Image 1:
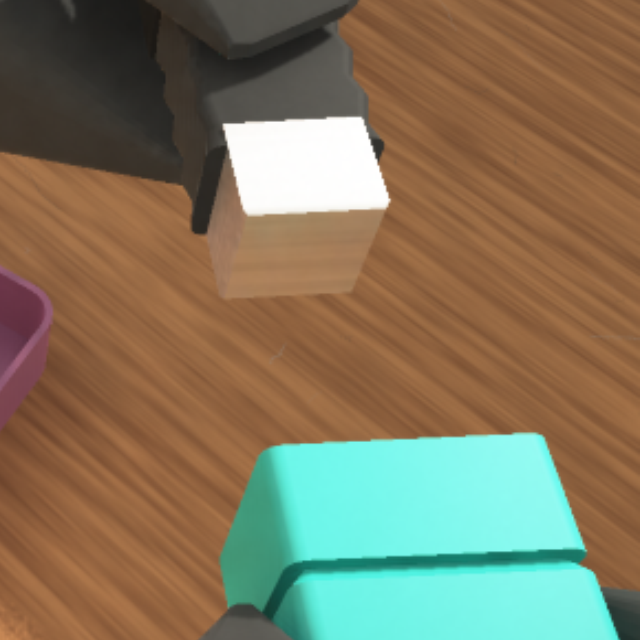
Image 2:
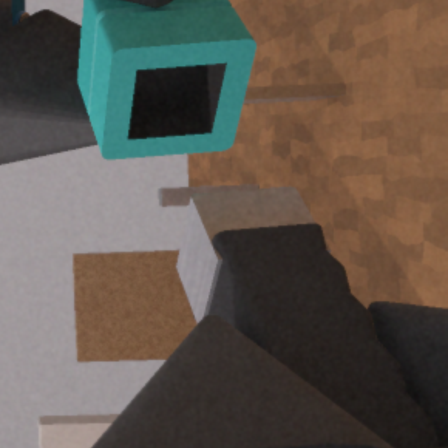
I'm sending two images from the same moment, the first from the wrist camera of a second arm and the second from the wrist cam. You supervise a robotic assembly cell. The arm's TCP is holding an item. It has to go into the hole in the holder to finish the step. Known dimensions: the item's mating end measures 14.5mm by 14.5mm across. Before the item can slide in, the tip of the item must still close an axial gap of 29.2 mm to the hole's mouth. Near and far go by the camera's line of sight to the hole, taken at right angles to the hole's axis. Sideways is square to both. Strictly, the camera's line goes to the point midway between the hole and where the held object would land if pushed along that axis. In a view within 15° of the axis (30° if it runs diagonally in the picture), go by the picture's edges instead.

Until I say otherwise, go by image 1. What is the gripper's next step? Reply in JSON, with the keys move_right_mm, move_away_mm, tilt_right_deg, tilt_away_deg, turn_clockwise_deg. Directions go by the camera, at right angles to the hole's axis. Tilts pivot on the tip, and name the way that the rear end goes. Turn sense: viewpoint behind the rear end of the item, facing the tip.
{"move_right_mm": 0.0, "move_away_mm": 0.0, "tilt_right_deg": 0, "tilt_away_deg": 0, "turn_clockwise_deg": 0}
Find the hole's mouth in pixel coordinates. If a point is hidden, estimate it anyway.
(368, 505)
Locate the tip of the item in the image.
(301, 255)
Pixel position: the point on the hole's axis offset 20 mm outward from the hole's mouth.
(320, 326)
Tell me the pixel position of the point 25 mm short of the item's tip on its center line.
(256, 88)
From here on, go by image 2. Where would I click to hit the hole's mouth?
(175, 102)
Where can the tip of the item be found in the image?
(232, 225)
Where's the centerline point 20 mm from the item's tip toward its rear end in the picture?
(284, 338)
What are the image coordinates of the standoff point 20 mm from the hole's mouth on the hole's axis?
(212, 182)
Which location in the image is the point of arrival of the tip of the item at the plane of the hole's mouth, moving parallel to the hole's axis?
(175, 102)
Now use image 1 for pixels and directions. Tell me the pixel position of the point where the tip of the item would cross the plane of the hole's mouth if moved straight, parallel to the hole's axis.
(368, 505)
